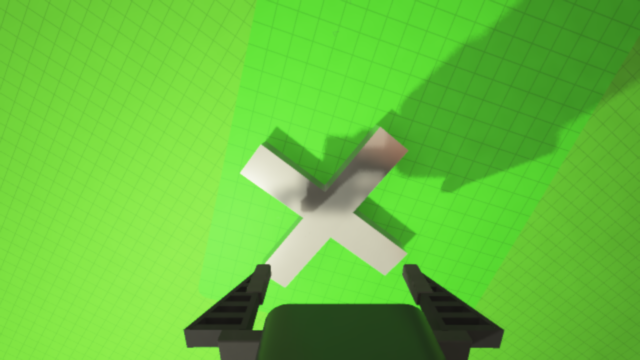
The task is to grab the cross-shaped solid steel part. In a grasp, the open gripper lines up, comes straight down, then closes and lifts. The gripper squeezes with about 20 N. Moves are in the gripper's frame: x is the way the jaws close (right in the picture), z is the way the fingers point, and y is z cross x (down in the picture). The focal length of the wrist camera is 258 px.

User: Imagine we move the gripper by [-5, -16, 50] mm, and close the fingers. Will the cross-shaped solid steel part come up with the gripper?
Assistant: Yes.

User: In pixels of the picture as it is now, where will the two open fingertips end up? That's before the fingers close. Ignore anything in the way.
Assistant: [275, 213] and [379, 213]

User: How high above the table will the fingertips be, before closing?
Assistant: 10 mm

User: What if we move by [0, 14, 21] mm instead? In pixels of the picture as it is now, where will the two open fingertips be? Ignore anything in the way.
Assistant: [277, 268] and [391, 268]
